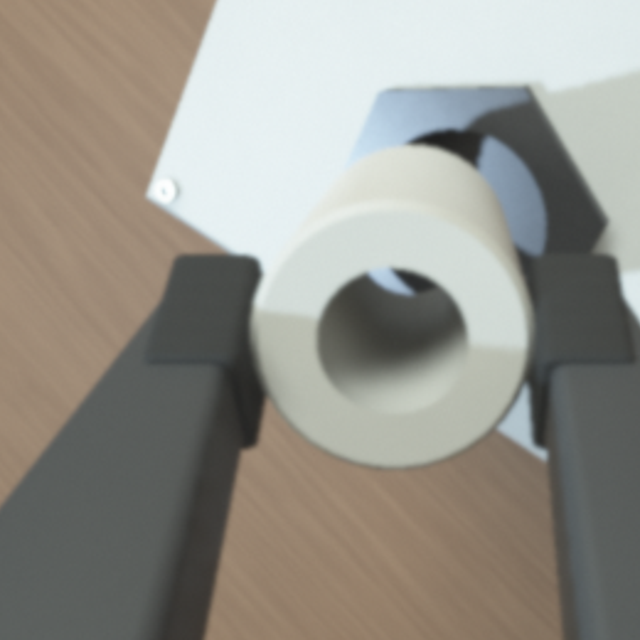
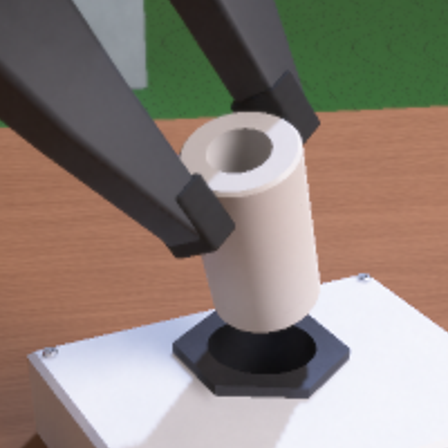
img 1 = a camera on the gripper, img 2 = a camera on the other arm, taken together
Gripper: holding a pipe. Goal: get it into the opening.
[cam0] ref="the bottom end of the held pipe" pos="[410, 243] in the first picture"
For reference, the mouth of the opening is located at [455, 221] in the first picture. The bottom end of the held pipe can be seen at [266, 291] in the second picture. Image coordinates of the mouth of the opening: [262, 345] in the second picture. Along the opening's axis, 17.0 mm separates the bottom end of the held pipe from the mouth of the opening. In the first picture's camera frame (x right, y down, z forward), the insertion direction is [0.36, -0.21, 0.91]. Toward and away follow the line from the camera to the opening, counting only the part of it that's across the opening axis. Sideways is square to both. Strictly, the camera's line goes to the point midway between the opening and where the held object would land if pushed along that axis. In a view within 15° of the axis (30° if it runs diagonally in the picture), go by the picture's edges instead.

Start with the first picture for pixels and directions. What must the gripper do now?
Swing the pipe's rear end 10 deg up in the image and 19 deg away from the camera, pivoting on its leading end. Move the pipe 0.6 mm down in the image and 1.0 mm toward the camera. Then push it straight in.

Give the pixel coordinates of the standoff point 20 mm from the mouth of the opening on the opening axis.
[409, 248]

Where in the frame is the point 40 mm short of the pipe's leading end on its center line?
[396, 319]

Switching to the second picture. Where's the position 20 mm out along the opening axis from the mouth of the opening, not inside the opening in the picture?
[264, 283]

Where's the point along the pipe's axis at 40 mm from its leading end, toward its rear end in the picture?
[244, 176]

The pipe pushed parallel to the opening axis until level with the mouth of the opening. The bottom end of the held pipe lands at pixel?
[264, 343]

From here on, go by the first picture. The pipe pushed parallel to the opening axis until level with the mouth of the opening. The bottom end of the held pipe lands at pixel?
[449, 220]

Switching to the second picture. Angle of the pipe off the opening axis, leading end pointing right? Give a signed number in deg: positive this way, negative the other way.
10

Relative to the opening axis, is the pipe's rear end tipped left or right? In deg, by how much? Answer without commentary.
left, 10 deg
